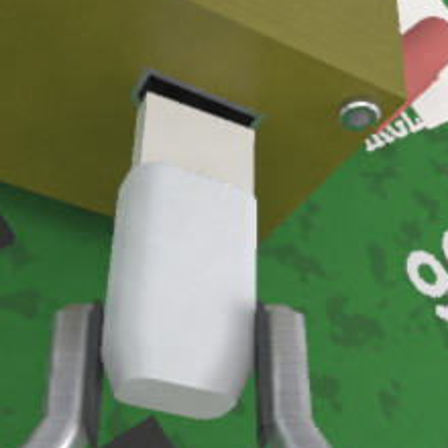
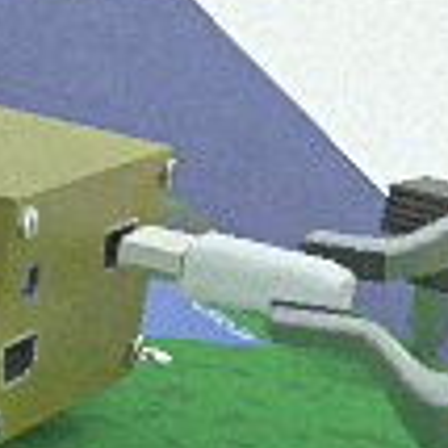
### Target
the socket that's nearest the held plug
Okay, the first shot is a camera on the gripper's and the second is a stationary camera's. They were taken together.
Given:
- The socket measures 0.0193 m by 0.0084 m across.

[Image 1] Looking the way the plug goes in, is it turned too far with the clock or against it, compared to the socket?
Against it
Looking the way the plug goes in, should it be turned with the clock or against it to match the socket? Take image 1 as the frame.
With it
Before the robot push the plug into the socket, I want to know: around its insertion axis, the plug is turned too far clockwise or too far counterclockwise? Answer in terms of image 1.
Too far counterclockwise
